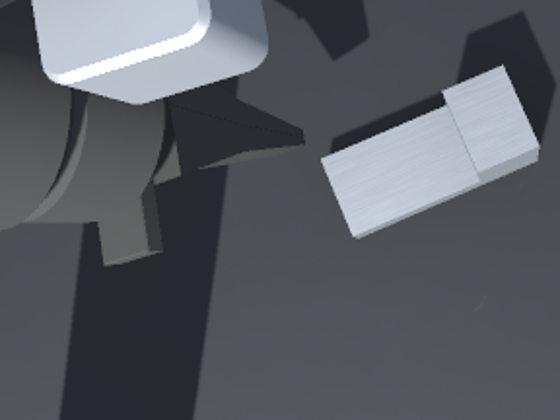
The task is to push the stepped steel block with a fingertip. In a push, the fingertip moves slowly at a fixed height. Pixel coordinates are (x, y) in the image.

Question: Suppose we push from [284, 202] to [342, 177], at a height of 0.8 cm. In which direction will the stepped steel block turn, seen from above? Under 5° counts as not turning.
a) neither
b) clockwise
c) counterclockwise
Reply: a
